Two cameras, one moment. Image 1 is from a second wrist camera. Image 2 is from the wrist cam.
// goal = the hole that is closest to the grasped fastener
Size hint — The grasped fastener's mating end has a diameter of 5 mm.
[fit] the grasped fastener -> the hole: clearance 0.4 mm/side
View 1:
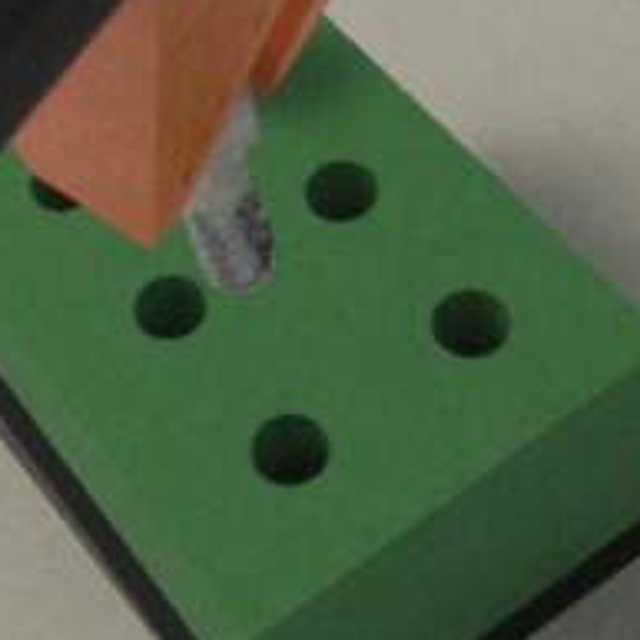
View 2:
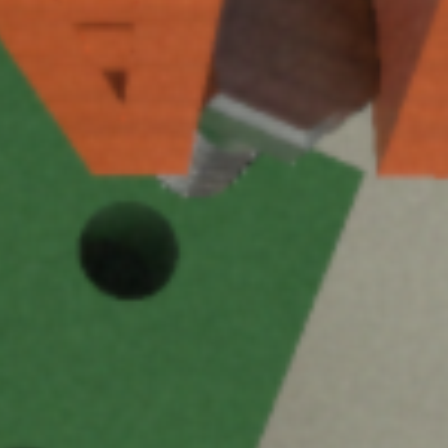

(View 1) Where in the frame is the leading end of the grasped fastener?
(239, 259)
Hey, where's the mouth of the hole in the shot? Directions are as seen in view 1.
(290, 449)
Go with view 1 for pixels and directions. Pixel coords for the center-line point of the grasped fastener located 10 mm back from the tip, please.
(210, 179)
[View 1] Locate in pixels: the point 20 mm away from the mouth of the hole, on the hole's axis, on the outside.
(253, 312)
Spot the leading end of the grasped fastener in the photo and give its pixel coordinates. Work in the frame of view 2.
(193, 150)
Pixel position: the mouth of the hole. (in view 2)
(128, 250)
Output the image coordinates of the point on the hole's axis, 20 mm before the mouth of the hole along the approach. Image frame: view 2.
(174, 178)
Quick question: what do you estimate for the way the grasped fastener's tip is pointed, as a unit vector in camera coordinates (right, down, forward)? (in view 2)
[-0.12, 0.27, 0.96]
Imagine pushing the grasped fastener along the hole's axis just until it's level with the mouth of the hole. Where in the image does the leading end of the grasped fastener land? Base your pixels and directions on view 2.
(128, 251)
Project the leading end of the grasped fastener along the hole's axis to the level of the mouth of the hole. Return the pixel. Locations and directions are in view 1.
(289, 449)
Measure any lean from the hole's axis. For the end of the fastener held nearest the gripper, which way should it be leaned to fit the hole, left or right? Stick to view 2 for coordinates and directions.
left
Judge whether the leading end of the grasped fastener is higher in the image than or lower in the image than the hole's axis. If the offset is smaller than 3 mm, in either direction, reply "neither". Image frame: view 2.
neither
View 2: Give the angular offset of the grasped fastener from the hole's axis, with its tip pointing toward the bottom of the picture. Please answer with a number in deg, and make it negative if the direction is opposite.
0
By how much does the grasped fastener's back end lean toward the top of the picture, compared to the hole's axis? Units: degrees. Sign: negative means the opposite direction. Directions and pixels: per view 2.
0
